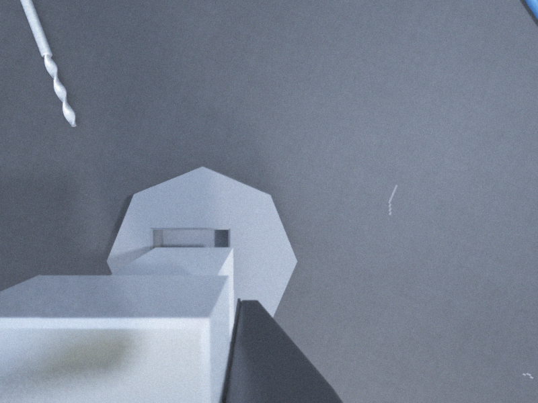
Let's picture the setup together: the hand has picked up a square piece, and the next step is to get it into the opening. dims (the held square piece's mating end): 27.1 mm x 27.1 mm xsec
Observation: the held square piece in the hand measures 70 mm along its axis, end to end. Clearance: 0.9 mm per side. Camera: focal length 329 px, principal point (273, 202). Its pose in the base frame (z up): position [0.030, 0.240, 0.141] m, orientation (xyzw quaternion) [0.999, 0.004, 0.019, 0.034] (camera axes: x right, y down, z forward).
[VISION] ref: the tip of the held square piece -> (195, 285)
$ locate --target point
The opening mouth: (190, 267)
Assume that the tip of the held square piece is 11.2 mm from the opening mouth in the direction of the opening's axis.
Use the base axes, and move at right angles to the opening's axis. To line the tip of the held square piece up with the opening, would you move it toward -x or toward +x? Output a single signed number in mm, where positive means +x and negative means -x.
-4.0
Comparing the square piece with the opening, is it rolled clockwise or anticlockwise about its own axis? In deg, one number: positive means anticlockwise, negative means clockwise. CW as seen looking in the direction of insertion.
1
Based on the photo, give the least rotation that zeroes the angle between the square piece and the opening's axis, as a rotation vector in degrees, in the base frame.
[-1, 2, 0]
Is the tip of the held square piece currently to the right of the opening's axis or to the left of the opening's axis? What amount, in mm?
Right, 3.9 mm
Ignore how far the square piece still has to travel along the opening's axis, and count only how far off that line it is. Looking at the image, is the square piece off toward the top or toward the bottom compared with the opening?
It's off toward the bottom of the image.
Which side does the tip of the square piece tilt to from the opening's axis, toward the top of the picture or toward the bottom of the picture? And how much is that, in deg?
Up, 1°
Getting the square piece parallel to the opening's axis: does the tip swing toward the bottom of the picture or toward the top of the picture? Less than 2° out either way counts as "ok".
ok
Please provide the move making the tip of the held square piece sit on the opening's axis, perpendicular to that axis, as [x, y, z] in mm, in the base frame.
[-4.0, 3.5, 0.0]
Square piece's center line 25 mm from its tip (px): (173, 315)
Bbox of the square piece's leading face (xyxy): [155, 247, 233, 322]
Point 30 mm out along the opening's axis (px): (168, 294)
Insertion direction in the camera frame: [-0.04, -0.07, 1.00]
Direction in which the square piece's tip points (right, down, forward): [0.00, -0.08, 1.00]
